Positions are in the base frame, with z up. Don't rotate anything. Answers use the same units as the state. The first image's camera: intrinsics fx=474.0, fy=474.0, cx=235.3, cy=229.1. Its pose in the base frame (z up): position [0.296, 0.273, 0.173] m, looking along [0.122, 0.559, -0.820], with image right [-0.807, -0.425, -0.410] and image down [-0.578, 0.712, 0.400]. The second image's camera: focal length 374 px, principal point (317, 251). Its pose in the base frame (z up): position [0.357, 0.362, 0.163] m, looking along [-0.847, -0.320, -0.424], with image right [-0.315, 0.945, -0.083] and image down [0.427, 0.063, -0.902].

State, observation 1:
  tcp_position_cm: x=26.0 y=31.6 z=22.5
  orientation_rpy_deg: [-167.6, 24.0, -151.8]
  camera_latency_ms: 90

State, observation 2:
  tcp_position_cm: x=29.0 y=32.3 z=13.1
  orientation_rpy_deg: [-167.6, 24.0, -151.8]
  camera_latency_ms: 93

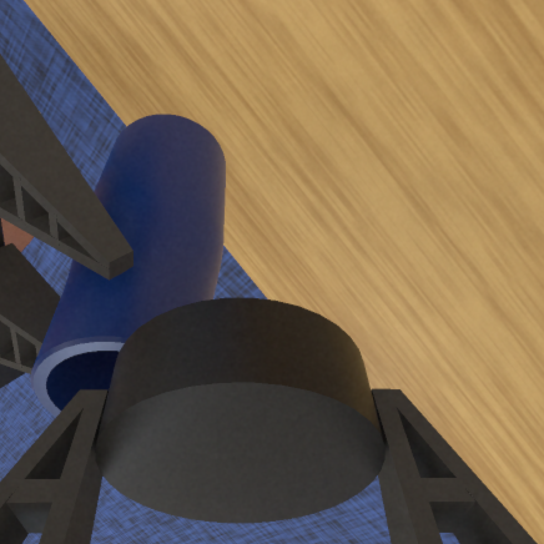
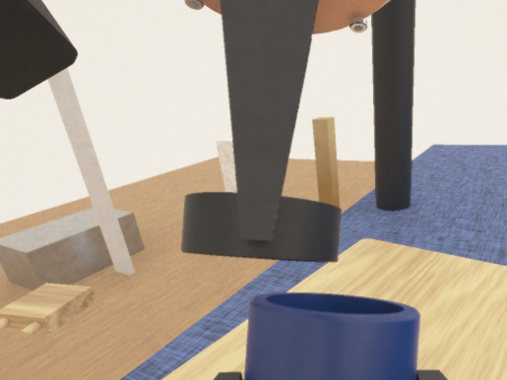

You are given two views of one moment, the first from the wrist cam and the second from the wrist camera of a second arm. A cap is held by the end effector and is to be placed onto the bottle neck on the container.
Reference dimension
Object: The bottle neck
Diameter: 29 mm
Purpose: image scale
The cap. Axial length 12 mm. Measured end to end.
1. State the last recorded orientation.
[-167.6, 24.0, -151.8]

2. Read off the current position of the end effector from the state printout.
x=29.0 y=32.3 z=13.1

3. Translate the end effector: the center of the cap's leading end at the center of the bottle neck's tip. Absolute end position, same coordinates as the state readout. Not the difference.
x=30.4 y=34.4 z=13.1
